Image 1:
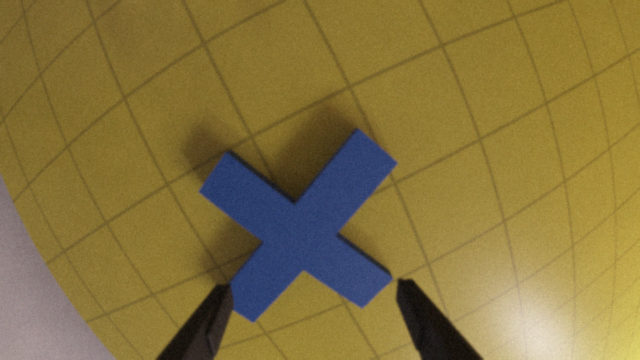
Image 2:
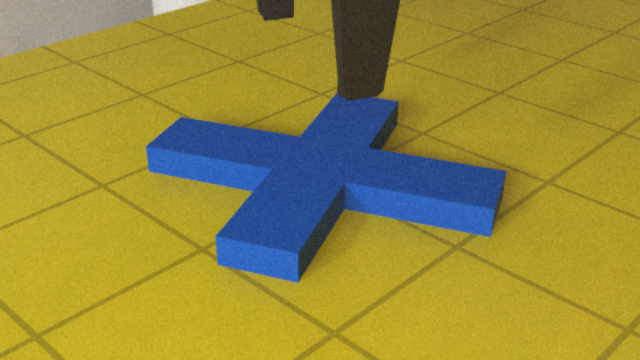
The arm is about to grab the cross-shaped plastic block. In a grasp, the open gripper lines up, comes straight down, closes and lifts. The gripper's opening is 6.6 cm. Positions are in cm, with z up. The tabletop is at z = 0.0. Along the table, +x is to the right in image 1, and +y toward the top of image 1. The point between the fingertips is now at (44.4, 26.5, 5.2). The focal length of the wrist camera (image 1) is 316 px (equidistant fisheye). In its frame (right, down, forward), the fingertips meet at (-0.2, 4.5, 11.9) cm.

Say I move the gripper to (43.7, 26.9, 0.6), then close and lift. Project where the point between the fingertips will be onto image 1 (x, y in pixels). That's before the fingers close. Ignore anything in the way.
(299, 236)

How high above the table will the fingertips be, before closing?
0.6 cm

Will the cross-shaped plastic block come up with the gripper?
Yes

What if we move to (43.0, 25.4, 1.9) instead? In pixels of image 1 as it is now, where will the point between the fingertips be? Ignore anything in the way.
(286, 275)

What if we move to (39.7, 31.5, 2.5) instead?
(207, 157)

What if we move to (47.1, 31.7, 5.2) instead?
(390, 162)
